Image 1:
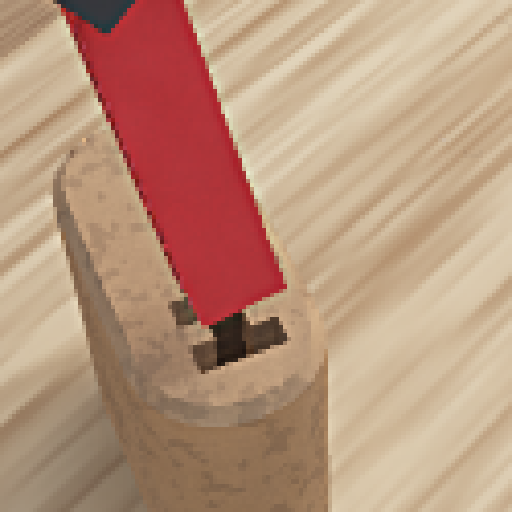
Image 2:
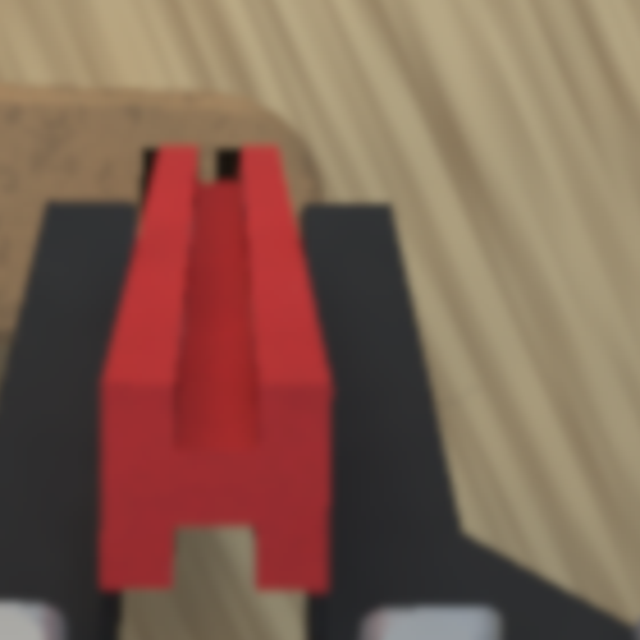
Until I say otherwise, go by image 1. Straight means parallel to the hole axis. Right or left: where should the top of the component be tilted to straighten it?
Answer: right
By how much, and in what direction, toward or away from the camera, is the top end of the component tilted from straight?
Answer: 12° away from the camera
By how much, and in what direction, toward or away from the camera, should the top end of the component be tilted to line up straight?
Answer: 12° toward the camera
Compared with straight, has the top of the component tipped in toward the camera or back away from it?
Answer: It has tipped 12 degrees back away from the camera.
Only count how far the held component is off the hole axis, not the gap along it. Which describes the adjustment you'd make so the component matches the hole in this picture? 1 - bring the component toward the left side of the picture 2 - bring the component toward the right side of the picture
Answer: 1
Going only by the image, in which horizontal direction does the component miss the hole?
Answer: Rightward
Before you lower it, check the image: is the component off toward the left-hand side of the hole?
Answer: No
